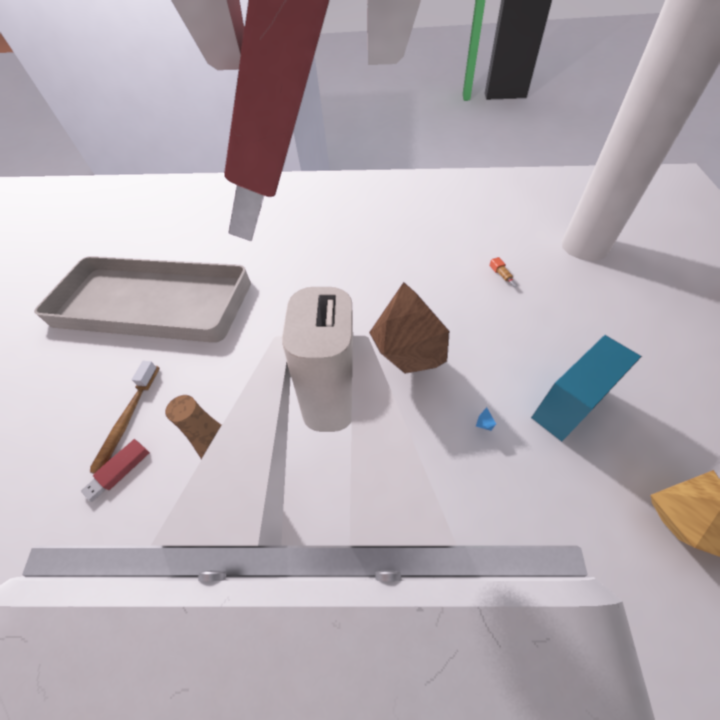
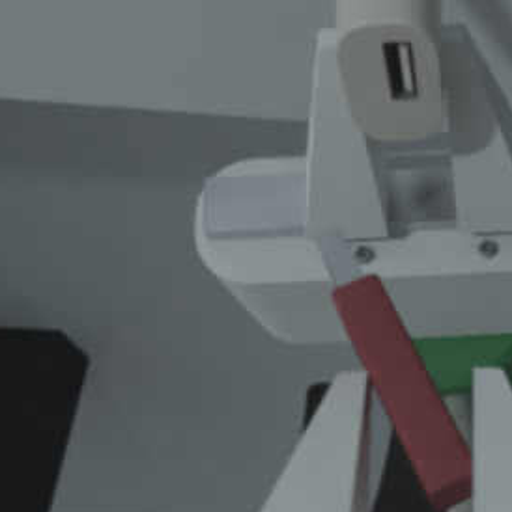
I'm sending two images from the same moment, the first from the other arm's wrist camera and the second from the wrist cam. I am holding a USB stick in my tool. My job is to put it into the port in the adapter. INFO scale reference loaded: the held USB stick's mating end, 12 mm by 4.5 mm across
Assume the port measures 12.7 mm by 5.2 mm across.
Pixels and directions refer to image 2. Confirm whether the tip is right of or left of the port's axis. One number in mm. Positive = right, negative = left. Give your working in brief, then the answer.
Tip at (333, 249), port at (401, 72)
Gap along the axis ≈ 33.3 mm
Pushed straight in, it lands at (339, 107)
Its miss has a component of 61.1 px left
Scale that way ≈ 5.42 px/mm
Offset = 61.1 / 5.42 = 11.3 mm
Answer: -11.3
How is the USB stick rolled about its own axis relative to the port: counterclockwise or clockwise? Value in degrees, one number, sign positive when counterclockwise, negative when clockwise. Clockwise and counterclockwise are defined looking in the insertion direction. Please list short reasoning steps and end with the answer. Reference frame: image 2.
Across its tip, its midline runs from (321, 254) to (345, 245)
Matched to the port, that would run from (321, 254) to (345, 244)
So it's rolled about 1° clockwise
Answer: -1
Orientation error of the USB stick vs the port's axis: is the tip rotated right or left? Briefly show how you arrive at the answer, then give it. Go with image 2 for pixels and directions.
Tip at (333, 249)
30 mm back along its center line: (405, 391)
If it were straight, that would be at (326, 406)
The difference has a component of 78.5 px right
At about 6.33 px/mm, that's 78.5 / 6.33 = 12.4 mm
Its tail end leans asin(12.4 / 30) = 24° that way, so its tip points left
Answer: left
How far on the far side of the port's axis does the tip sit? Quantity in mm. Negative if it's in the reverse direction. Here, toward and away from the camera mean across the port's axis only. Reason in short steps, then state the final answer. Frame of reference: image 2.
Image 2: tip at (333, 249), port at (401, 72)
Image 1: tip at (245, 218), port at (326, 310)
Let g be the gap along the axis, d the offset away from image 2's camera, and s the offset to the right in image 2
s ≈ -11.3 mm
In image 2 it looks 28.7 mm out along the axis: 0.66 g + 0.75 d + 0.05 s = 28.7
In image 1 it looks 19.2 mm out along the axis: 0.7 g - 0.68 d - 0.23 s = 19.2
Solving: g = 33.2 mm, d = 9.8 mm
Answer: 9.8
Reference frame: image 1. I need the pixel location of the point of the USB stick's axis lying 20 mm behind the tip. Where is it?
(267, 117)
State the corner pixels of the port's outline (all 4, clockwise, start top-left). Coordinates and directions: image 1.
(318, 294), (336, 294), (334, 327), (315, 327)
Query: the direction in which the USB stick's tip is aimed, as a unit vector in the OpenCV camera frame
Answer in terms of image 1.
[-0.41, 0.49, 0.77]
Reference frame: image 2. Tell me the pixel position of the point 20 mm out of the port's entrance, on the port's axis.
(401, 156)
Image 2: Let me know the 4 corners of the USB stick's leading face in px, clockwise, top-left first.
(313, 235), (338, 224), (351, 263), (328, 272)
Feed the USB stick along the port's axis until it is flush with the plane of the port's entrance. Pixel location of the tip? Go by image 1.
(276, 330)
